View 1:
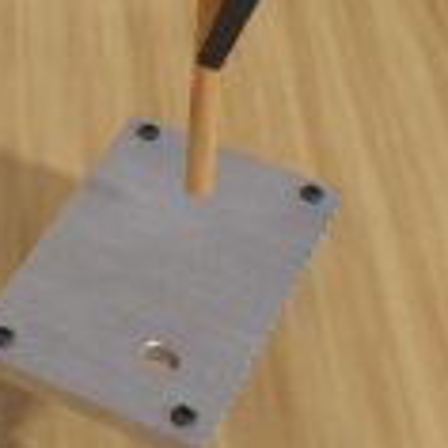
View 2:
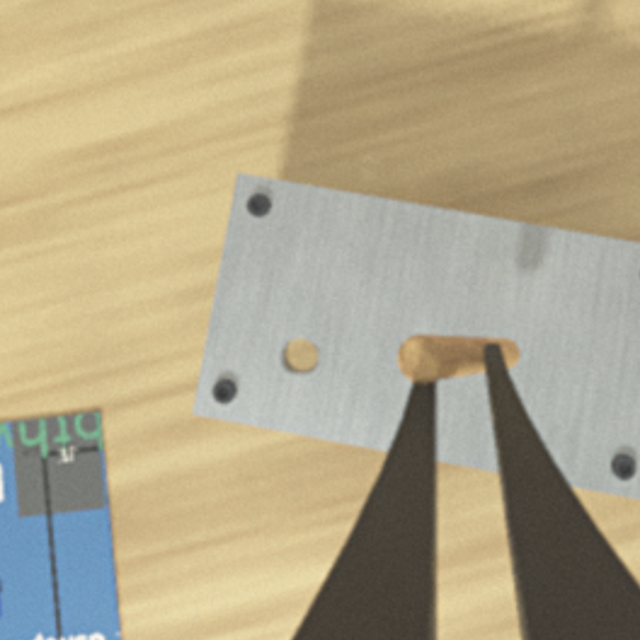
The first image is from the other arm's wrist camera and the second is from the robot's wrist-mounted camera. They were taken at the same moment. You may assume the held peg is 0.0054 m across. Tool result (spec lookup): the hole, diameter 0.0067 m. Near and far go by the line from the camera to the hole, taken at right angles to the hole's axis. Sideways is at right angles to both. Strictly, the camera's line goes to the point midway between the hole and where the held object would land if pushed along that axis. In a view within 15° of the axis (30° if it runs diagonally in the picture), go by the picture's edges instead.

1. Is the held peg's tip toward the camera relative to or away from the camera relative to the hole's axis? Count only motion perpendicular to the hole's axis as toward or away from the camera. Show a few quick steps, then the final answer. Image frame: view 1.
View 1: tip at [197, 188], hole at [161, 356]
View 2: tip at [505, 353], hole at [300, 356]
Let g be the gap along the axis, d the offset away from view 1's camera, and s the offset to the right in view 1
s ≈ -3.0 mm
In view 1 it looks 34.4 mm out along the axis: 0.73 g + 0.68 d = 34.4
In view 2 it looks -25.6 mm out along the axis: 0.22 g - 0.67 d + 0.71 s = -25.6
Solving: g = 11.1 mm, d = 38.7 mm
=> away
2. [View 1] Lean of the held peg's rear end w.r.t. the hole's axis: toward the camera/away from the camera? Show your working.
If it were straight, the held peg would be seen about 53° from end-on
It's seen about 42° from end-on
Its rear end leans 53 - 42 = 11° toward the camera, so its tip points away from the camera
=> toward
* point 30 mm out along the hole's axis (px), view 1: [199, 238]
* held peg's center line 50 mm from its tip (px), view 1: [212, 4]
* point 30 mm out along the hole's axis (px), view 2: [271, 386]
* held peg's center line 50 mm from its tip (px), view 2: [449, 356]
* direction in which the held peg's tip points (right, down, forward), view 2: [0.25, 0.22, 0.94]
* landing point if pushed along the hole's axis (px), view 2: [502, 344]
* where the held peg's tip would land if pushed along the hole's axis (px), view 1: [185, 229]
